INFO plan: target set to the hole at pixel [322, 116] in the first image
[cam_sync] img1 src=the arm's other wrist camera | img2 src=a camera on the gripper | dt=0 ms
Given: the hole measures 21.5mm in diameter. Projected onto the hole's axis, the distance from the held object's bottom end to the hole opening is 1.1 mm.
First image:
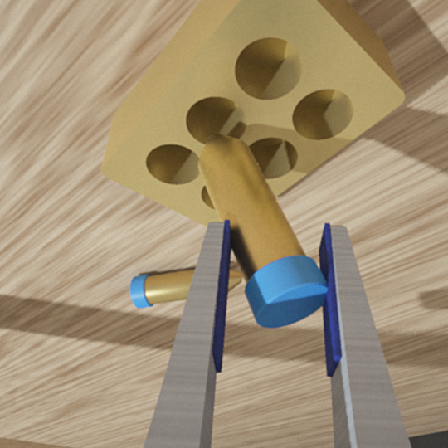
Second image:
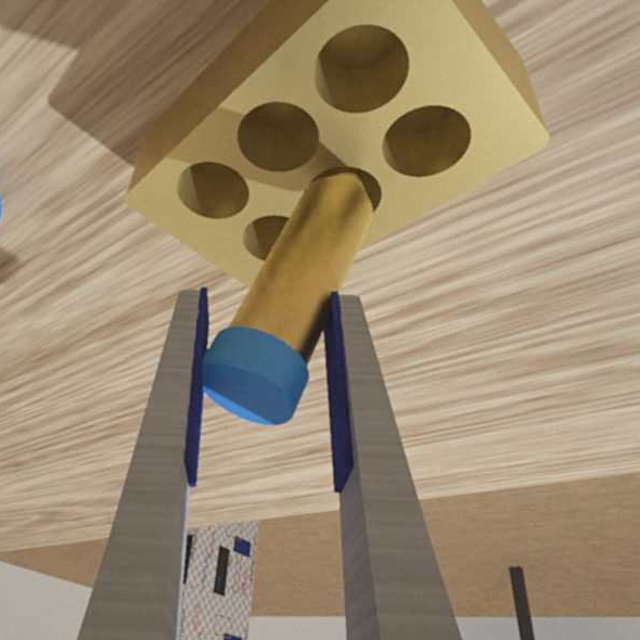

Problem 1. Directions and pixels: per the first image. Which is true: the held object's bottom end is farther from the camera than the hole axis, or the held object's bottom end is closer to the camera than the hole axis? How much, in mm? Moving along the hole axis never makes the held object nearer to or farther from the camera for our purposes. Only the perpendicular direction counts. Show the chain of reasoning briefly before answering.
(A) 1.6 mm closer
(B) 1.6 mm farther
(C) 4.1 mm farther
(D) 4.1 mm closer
The first image: tip at (215, 139), hole at (322, 116)
The second image: tip at (349, 181), hole at (212, 191)
Let g be the gap along the axis, d the offset away from the first image's camera, and s the offset to the right in the first image
s ≈ -38.9 mm
In the first image it looks -2.0 mm out along the axis: 0.63 g + 0.76 d + 0.15 s = -2.0
In the second image it looks -10.7 mm out along the axis: 0.67 g - 0.71 d + 0.22 s = -10.7
Solving: g = 1.1 mm, d = 4.1 mm
Answer: C
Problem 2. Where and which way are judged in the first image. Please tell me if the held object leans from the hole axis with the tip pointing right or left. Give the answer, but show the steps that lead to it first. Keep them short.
Tip at (215, 139)
50 mm back along its center line: (264, 244)
If it were straight, that would be at (213, 253)
The difference has a component of 50.6 px right
At about 3.36 px/mm, that's 50.6 / 3.36 = 15.1 mm
Its rear end leans asin(15.1 / 50) = 18° that way, so its tip points left
Answer: left
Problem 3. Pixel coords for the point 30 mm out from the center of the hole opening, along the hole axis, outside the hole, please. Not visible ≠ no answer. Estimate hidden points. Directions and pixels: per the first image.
(335, 177)
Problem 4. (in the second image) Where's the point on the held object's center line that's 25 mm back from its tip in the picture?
(319, 242)
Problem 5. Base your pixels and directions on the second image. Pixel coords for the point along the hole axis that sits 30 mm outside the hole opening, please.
(196, 269)
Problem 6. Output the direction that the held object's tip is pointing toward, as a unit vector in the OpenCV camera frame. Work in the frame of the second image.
[0.41, -0.74, 0.53]
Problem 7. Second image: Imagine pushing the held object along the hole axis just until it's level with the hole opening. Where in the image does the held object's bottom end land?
(349, 178)
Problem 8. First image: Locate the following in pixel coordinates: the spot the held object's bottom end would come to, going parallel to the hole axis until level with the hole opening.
(215, 137)
